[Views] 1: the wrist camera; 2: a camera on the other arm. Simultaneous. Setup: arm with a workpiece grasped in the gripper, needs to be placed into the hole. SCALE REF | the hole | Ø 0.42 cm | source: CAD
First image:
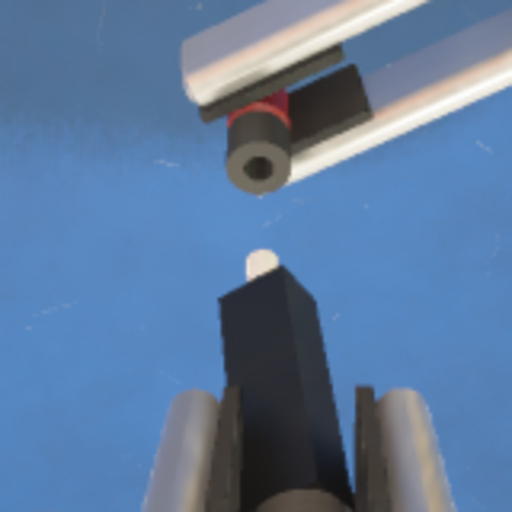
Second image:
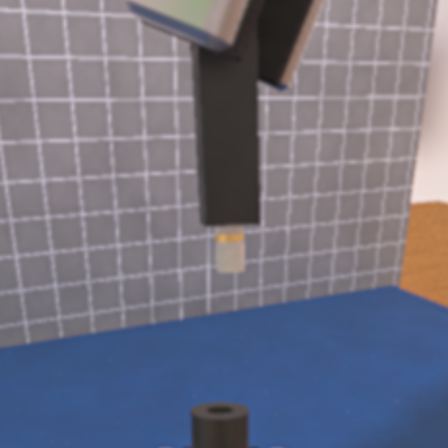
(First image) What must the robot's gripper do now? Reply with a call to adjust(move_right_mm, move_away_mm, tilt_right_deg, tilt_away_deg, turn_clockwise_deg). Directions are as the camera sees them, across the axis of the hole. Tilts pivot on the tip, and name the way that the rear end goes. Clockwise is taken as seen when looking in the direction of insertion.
adjust(0.0, 2.0, -4, 0, 0)
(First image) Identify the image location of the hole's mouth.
x=259, y=168
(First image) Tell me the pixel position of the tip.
x=262, y=261
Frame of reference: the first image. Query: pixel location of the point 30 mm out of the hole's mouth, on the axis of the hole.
x=263, y=327
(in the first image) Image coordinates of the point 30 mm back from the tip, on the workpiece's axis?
x=290, y=464
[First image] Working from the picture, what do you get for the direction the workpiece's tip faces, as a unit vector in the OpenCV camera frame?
[-0.14, -0.67, 0.73]
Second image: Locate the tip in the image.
x=230, y=270
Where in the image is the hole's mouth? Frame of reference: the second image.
x=219, y=410
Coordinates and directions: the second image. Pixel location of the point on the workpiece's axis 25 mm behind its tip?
x=223, y=76
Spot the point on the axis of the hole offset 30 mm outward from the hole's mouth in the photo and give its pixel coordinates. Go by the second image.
x=217, y=205
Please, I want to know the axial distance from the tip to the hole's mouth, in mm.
20.9 mm
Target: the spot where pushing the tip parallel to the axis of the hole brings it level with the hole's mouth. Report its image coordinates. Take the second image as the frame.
x=231, y=411
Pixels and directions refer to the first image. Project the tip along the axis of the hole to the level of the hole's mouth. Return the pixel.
x=259, y=157
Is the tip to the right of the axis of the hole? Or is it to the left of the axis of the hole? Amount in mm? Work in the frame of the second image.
right, 1.8 mm
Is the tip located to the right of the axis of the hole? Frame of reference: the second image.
yes
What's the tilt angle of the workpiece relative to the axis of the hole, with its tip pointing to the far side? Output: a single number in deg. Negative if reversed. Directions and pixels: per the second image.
+4
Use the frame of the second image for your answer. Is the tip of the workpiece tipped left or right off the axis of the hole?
right
